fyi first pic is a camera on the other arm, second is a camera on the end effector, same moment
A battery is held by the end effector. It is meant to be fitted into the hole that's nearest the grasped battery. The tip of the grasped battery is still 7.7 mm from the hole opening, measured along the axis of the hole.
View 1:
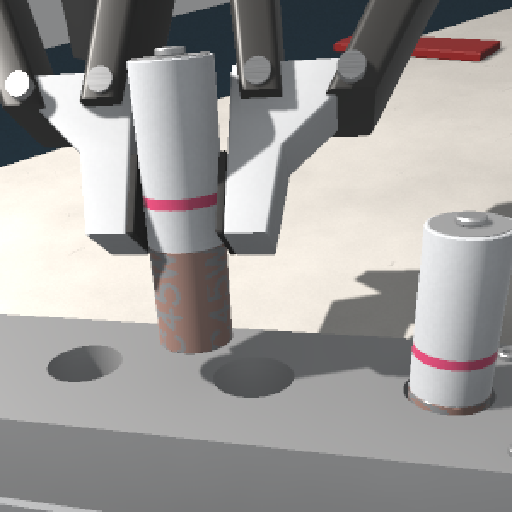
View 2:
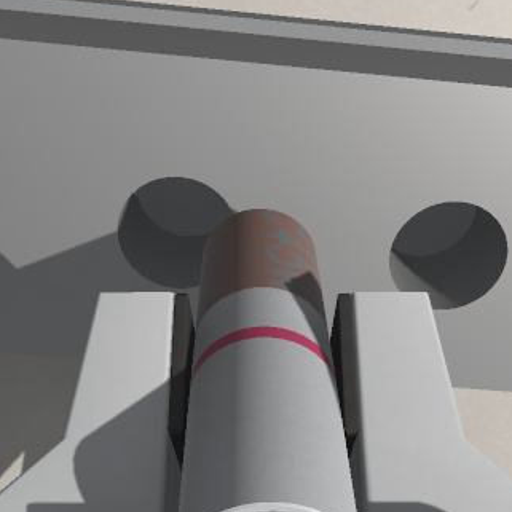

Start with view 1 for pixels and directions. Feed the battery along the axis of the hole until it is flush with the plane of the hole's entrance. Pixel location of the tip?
x=199, y=374
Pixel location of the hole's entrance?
x=253, y=376
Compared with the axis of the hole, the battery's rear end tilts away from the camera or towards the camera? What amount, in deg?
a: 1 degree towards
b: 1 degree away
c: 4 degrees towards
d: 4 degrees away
d
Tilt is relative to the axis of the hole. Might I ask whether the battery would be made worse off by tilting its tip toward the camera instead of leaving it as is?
Yes
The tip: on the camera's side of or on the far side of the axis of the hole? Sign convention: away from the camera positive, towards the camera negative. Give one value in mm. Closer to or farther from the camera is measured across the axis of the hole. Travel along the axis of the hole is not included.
2
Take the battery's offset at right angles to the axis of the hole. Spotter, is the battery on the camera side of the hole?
No
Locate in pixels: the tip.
x=196, y=340
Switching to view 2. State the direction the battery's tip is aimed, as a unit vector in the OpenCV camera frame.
[-0.02, -0.55, 0.84]
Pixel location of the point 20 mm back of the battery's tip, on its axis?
x=262, y=348
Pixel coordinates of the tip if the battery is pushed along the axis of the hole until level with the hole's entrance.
x=259, y=235
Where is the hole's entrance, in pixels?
x=177, y=234
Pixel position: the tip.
x=259, y=259
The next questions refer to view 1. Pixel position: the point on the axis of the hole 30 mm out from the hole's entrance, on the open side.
x=247, y=228
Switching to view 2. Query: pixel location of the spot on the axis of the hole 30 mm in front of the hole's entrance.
x=151, y=349
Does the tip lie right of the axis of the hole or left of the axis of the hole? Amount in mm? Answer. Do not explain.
11 mm right
